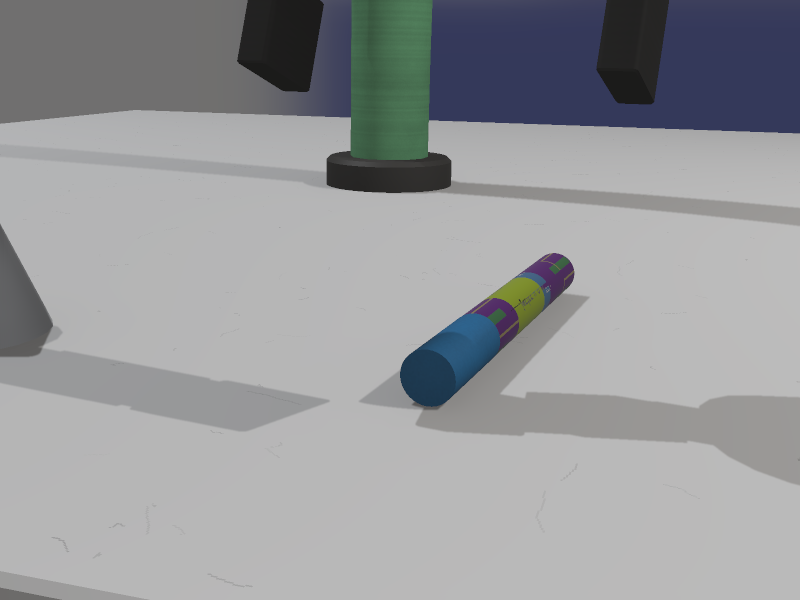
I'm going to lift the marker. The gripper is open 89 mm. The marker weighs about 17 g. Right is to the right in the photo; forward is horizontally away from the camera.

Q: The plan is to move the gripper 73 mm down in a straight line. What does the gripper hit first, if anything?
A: Nothing
